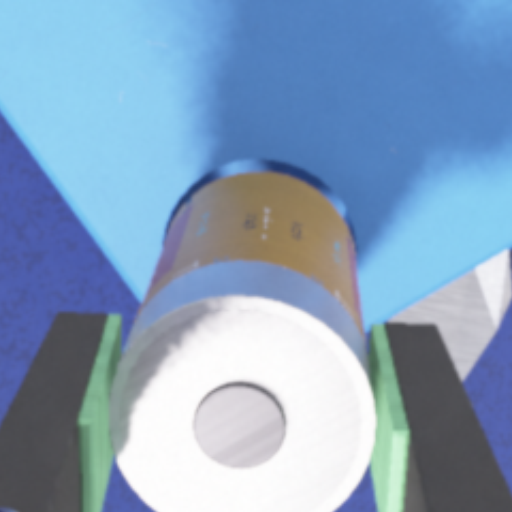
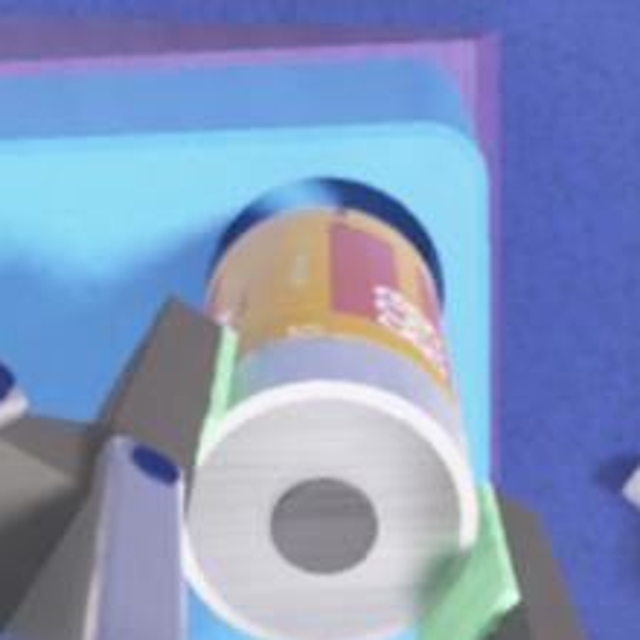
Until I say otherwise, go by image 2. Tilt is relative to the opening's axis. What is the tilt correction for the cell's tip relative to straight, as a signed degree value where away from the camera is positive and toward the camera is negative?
+2°

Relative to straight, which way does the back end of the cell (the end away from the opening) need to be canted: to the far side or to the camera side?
Camera side

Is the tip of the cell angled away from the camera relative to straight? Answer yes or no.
no

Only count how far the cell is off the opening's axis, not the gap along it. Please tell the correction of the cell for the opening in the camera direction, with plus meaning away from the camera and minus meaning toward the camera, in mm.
-0.9 mm

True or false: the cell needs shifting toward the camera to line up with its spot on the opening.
True

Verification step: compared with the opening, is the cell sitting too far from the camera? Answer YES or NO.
YES
